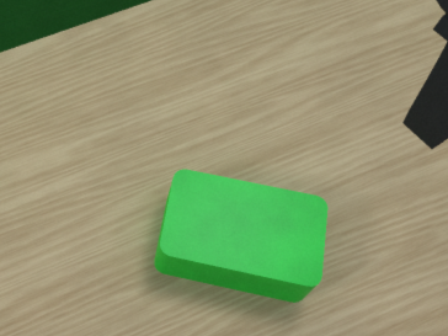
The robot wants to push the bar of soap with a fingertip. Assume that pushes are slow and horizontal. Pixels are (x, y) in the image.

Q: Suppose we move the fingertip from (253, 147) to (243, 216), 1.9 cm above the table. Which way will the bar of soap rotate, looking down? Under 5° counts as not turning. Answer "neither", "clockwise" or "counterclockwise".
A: neither
